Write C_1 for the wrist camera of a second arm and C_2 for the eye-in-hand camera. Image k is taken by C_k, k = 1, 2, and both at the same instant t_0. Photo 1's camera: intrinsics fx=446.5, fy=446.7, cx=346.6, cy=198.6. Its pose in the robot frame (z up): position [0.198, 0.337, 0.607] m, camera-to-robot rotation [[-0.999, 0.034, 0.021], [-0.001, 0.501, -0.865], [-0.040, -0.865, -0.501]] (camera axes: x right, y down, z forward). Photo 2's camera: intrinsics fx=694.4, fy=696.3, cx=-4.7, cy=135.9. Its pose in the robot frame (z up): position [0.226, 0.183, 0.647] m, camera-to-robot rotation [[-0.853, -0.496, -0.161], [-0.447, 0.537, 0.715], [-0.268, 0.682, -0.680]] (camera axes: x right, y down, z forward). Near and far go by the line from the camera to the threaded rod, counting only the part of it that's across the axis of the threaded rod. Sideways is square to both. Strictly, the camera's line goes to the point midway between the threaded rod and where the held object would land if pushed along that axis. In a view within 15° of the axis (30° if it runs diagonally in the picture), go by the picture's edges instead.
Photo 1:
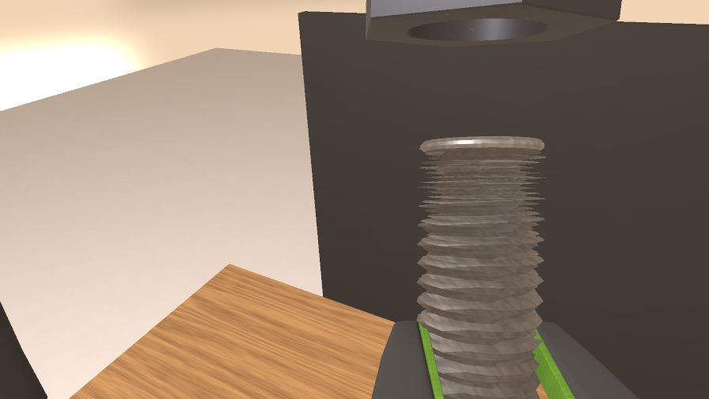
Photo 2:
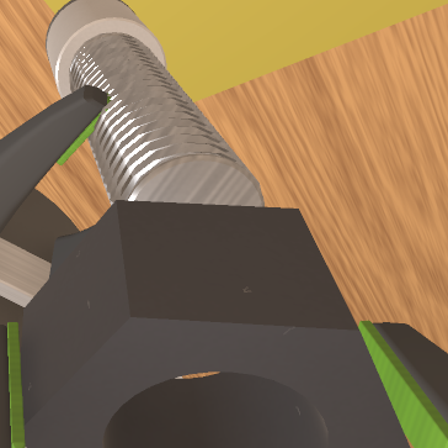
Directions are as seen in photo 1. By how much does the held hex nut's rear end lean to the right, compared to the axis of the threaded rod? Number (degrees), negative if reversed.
+3

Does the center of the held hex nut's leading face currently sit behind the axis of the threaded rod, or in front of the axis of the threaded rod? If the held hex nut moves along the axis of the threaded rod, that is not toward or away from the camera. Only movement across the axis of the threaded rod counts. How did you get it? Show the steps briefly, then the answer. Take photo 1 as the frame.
Photo 1: leading end at [475, 31], threaded rod at [480, 141]
Photo 2: leading end at [184, 316], threaded rod at [194, 222]
Let g be the gap along the axis, d the offset away from photo 1's camera, and s the offset to the right in photo 1
s ≈ -1.3 mm
In photo 1 it looks 19.6 mm out along the axis: 1.0 g - 0.09 d = 19.6
In photo 2 it looks -7.5 mm across the axis (right is positive): 0.98 d + 0.22 s = -7.5
Solving: g = 18.9 mm, d = -7.4 mm
=> in front

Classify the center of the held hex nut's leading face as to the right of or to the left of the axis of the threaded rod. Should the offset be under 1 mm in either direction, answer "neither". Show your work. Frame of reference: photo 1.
Leading end at [475, 31], threaded rod at [480, 141]
Gap along the axis ≈ 19.0 mm
Pushed straight on, it lands at [473, 138]
Its miss has a component of 7.1 px to the left
Scale that way ≈ 5.53 px/mm
Offset = 7.1 / 5.53 = 1.3 mm
=> left

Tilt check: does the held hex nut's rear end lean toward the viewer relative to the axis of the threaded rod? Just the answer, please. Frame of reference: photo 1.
yes

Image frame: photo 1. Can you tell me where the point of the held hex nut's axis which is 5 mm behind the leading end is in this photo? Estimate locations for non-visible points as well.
[477, 1]

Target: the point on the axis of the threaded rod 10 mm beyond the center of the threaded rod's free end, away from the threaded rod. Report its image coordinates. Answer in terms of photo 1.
[481, 90]

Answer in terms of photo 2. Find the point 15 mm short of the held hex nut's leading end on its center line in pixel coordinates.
[204, 408]

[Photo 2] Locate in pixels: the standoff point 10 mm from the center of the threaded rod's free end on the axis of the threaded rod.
[213, 255]

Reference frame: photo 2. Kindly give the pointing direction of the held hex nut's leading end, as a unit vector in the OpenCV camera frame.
[0.08, -0.50, 0.86]

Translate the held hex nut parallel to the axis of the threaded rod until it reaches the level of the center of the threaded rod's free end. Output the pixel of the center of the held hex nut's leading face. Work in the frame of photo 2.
[154, 245]

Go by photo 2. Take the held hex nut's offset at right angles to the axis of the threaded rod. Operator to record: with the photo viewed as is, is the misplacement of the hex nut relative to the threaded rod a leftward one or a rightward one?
Leftward

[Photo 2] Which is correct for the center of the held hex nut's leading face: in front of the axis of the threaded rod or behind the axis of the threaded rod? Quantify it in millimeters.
behind, 0.8 mm
